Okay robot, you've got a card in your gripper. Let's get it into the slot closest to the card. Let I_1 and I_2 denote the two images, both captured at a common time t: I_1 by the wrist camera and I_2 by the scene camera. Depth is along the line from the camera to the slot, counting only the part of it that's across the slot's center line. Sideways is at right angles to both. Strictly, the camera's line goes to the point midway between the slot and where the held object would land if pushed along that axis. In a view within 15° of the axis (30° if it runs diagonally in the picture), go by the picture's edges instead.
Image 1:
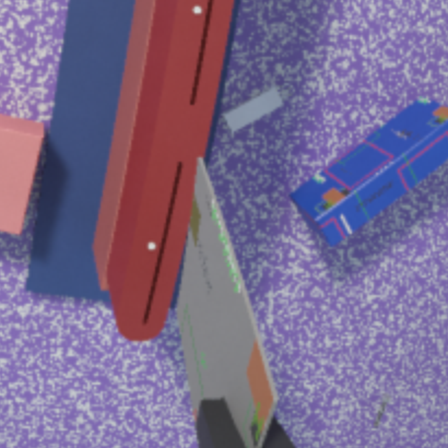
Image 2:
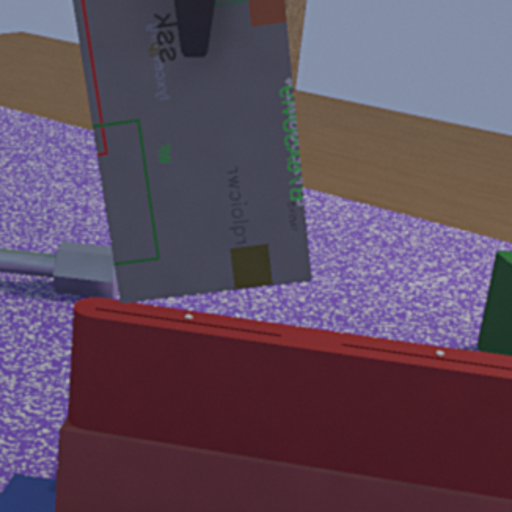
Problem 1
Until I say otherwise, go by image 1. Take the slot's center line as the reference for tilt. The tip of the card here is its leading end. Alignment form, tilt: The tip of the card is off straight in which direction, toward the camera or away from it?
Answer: The tip is off straight by 10° toward the camera.
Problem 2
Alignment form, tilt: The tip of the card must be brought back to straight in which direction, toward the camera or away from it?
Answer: The tip must be brought back 10° away from the camera.
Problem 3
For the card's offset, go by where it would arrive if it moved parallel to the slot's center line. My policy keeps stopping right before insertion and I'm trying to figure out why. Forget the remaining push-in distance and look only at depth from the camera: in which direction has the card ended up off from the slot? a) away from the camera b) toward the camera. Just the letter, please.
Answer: b
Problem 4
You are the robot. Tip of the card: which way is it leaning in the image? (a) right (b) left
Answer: a
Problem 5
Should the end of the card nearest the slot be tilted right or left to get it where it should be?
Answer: left
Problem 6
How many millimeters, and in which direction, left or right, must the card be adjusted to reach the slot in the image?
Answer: 7.9 mm, left
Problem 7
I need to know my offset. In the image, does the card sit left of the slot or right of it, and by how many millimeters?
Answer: Right of it, 7.9 mm
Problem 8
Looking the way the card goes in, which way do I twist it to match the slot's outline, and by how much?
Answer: Clockwise, 8°
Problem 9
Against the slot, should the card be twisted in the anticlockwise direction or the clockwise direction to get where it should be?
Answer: clockwise
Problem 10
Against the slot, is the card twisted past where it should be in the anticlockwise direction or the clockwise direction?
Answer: anticlockwise
